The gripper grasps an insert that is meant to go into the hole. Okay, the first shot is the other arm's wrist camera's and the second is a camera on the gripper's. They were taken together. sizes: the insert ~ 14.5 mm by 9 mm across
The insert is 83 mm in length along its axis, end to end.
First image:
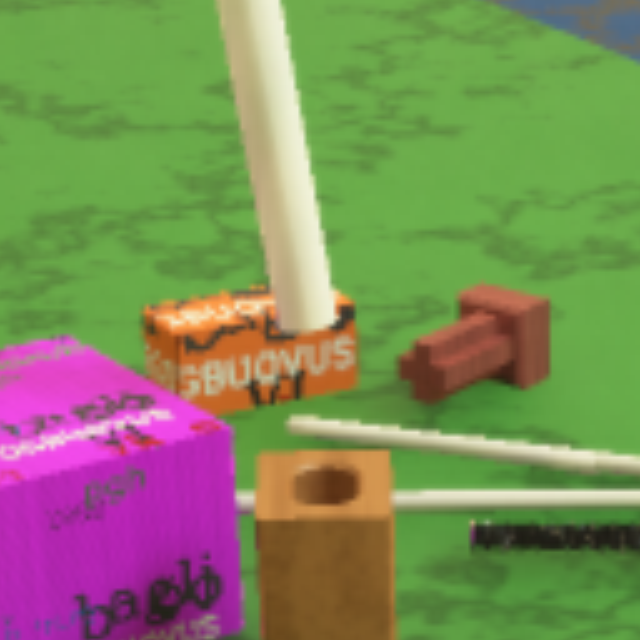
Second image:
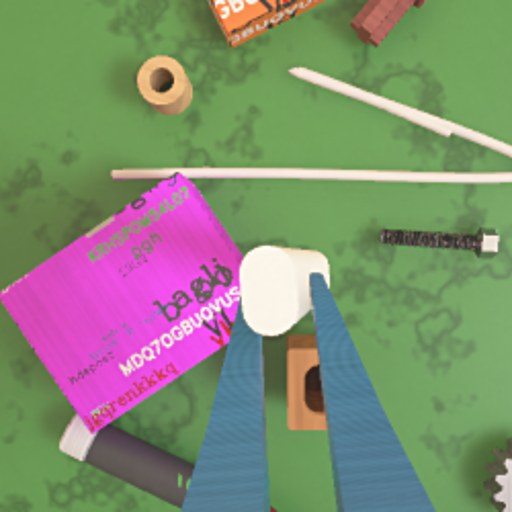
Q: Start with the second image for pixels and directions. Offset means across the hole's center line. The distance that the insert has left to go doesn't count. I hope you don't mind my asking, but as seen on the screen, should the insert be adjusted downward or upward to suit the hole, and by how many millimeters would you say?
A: Downward, 35.4 mm
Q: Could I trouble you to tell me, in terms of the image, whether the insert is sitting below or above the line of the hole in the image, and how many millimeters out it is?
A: Above, 35.4 mm
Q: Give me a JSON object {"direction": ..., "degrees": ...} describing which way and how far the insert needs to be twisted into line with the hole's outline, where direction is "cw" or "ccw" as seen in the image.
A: {"direction": "cw", "degrees": 4.7}
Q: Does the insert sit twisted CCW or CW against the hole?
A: It sits twisted 4.7° CCW.
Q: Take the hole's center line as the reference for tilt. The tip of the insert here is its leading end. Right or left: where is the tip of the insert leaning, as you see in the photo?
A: right
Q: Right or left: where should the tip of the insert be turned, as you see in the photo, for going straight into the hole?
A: left
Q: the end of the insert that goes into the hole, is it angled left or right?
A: right
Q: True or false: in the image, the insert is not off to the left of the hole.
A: False
